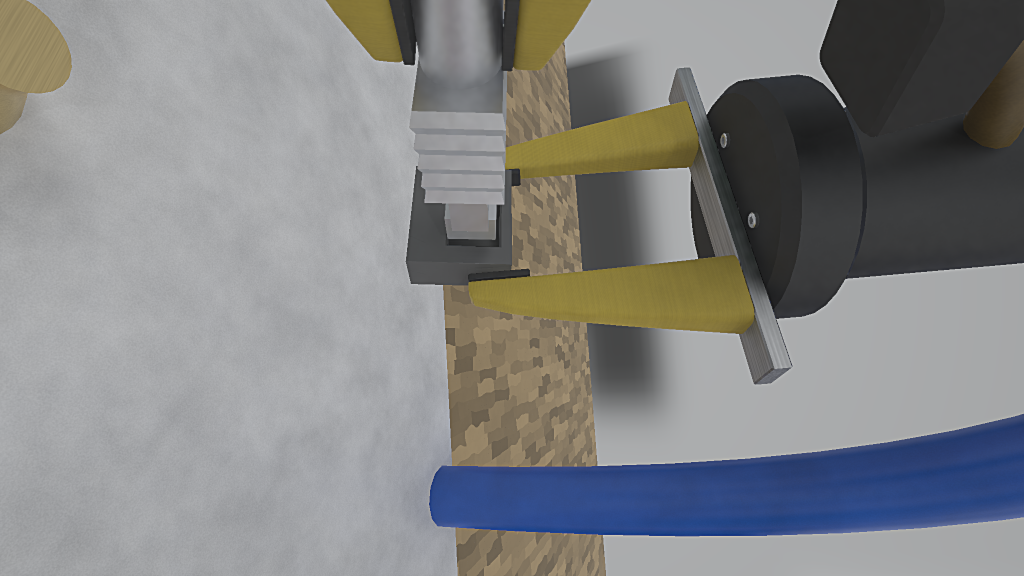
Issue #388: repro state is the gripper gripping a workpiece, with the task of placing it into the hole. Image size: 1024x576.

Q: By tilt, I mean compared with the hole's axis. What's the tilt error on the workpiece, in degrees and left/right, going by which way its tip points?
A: 2.3° right
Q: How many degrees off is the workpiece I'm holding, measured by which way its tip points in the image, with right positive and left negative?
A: 2.3°
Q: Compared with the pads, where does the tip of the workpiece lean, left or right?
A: right
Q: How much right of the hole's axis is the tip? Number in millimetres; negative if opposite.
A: -1
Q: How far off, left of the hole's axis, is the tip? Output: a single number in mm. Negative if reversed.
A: 1
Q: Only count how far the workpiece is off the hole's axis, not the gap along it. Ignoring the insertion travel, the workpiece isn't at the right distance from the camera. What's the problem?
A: It's too close to the camera.
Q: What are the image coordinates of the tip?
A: (472, 220)
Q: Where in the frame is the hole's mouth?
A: (474, 223)
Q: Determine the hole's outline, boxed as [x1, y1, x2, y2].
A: [447, 201, 500, 246]
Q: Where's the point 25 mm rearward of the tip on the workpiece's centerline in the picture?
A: (469, 170)
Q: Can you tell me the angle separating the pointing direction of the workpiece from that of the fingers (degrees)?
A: 16.3
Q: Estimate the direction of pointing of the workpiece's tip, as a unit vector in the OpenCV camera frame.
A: [-0.03, 0.46, 0.88]
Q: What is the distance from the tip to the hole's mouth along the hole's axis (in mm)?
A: 6
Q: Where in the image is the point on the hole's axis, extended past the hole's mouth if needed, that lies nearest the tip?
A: (474, 212)
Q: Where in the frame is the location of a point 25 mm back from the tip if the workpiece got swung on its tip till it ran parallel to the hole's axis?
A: (472, 170)
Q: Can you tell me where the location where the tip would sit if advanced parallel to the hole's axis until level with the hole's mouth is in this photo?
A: (472, 231)
